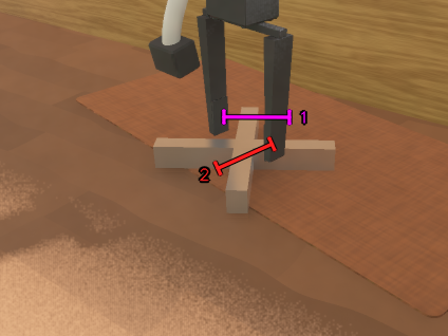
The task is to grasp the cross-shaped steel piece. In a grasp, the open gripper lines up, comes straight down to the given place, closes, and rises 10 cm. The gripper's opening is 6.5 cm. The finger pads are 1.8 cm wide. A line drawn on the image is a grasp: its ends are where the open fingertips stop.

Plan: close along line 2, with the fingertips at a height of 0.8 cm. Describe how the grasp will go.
It's held firmly, and lifts cleanly.
